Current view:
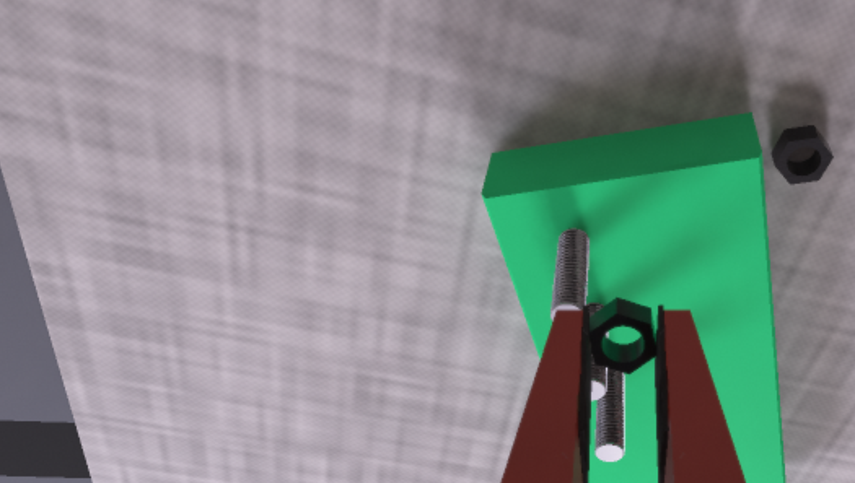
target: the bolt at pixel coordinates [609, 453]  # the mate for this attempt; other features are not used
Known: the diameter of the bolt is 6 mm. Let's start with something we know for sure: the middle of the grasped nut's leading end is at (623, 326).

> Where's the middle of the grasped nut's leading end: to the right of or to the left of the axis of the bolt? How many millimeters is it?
2.1 mm right
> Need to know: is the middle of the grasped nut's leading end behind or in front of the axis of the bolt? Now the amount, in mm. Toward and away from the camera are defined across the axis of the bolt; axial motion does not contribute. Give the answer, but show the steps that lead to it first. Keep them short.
Leading end at (623, 326), bolt at (609, 453)
Gap along the axis ≈ 7.6 mm
Pushed straight on, it lands at (623, 294)
Its miss has a component of 157.8 px toward the viewer
Scale that way ≈ 3.76 px/mm
Offset = 157.8 / 3.76 = 42.0 mm
=> 42.0 mm in front
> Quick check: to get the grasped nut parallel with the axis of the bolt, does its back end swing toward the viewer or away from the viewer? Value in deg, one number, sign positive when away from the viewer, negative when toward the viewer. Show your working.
If it were straight, the grasped nut would be seen about 44° from end-on
It's seen about 32° from end-on
Its back end leans 44 - 32 = 12° toward the viewer, so its leading end points away from the viewer
=> 12
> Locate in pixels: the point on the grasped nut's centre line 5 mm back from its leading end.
(623, 344)
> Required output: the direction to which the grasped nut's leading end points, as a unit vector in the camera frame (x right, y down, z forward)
[0.01, -0.47, 0.88]
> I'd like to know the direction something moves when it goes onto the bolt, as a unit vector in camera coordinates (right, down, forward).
[0.00, -0.64, 0.77]
